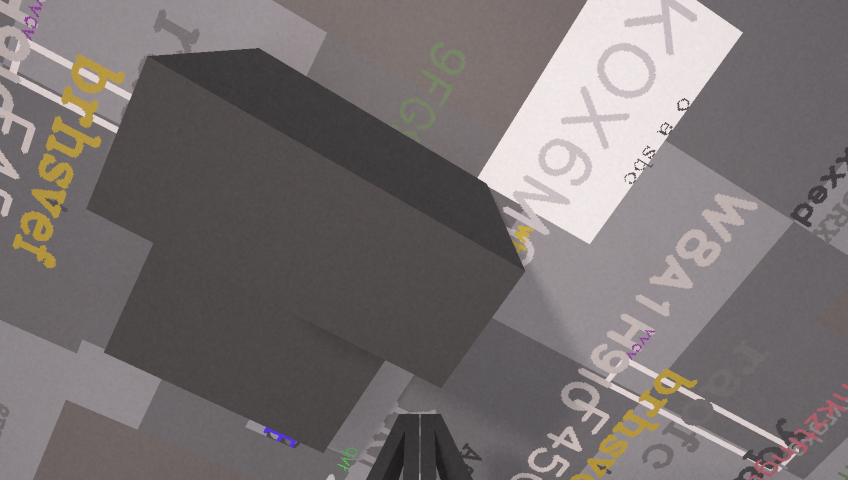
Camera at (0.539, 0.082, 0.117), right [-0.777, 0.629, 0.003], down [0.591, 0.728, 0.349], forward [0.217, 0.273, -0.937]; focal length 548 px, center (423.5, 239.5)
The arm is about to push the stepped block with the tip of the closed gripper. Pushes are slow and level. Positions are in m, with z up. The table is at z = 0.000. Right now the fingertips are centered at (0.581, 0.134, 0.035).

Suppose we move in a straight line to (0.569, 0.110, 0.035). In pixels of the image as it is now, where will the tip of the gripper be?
(388, 295)

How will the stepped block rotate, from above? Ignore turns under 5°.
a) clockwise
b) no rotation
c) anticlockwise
c
